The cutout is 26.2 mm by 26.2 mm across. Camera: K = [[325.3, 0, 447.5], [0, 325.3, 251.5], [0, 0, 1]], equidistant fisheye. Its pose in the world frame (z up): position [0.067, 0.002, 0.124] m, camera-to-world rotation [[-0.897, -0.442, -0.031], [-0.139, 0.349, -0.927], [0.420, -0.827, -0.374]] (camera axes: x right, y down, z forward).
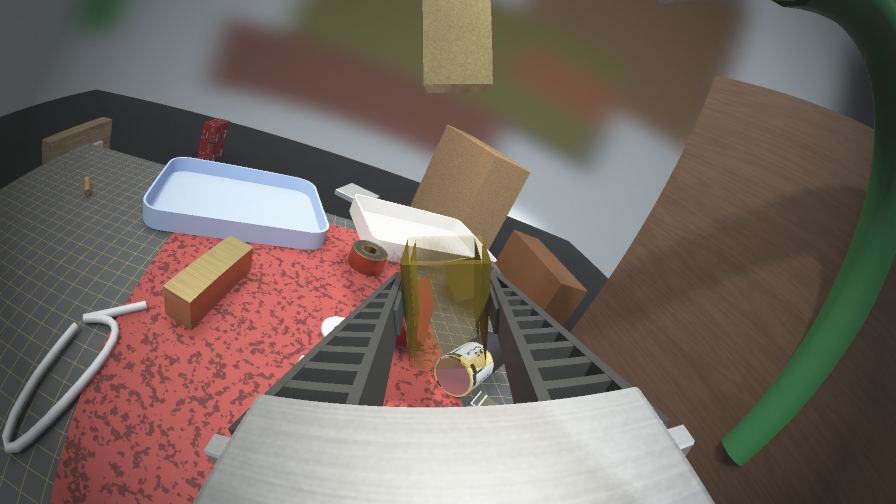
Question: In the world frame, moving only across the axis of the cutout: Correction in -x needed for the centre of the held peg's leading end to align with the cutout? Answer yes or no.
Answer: no
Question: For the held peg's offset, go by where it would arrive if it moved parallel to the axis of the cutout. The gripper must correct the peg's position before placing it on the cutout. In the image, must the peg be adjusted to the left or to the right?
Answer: To the left
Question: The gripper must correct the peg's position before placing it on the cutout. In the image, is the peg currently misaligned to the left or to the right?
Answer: To the right
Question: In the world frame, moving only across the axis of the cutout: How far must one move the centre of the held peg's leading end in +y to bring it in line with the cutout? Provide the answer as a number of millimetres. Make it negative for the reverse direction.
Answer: +8
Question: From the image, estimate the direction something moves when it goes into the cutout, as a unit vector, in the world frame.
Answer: [-0.44, 0.00, -0.90]
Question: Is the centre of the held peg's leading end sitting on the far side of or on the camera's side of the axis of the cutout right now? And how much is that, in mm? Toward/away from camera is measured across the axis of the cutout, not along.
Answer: 7 mm to the far side
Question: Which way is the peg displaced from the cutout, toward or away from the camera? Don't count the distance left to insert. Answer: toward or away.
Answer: away
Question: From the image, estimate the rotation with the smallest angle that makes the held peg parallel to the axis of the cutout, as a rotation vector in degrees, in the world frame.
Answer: [0, 0, 0]
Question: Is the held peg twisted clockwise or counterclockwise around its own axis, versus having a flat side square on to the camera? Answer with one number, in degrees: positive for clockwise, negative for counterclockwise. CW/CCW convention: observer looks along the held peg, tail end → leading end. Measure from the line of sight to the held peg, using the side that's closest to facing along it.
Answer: -2
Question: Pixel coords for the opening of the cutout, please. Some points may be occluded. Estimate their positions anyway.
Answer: (445, 248)
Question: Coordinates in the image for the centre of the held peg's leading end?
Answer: (457, 88)
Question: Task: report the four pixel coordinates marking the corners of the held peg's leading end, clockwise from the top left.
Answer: (423, 84), (492, 84), (485, 92), (427, 93)
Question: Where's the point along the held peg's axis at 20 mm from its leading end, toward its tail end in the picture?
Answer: (456, 41)
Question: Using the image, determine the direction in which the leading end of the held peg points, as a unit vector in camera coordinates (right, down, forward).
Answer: [0.01, 0.94, 0.35]
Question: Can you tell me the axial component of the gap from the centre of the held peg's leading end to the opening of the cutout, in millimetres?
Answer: 64
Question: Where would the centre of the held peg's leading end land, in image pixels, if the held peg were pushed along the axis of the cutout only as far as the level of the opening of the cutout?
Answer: (458, 242)
